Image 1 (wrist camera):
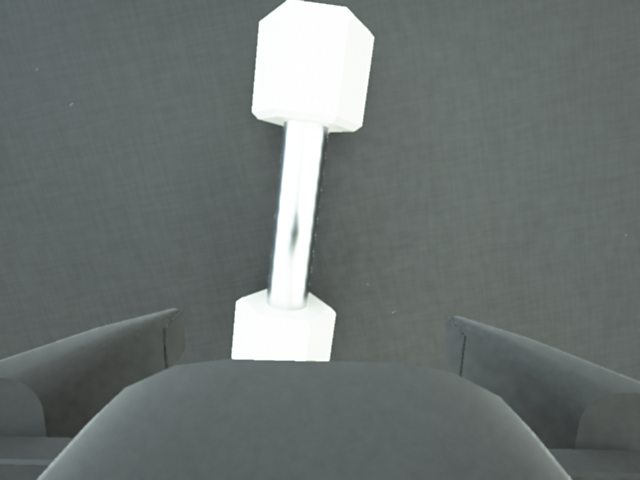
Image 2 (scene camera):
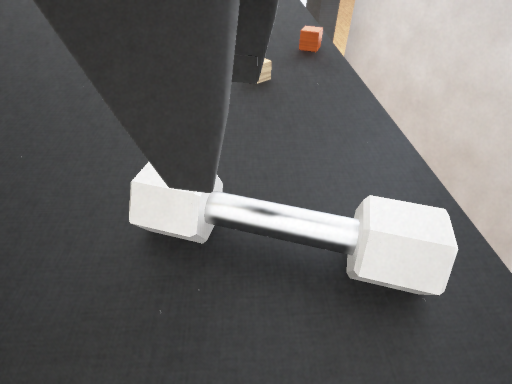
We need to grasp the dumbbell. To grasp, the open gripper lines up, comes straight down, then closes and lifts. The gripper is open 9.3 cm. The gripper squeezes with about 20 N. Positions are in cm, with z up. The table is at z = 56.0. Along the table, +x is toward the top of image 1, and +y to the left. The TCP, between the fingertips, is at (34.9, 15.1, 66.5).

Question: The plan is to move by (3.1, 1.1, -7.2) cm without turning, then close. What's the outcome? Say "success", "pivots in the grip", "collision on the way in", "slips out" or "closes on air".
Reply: slips out

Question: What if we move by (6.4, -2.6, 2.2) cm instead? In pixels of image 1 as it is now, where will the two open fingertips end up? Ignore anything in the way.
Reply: (234, 141) and (586, 151)

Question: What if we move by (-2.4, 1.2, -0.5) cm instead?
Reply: (162, 383) and (404, 389)

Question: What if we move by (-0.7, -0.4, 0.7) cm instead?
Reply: (191, 359) and (462, 366)

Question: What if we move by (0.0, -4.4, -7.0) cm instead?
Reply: (311, 273) and (480, 278)

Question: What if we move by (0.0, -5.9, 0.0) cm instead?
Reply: (349, 328) and (608, 335)

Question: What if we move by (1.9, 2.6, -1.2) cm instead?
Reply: (123, 268) and (367, 275)
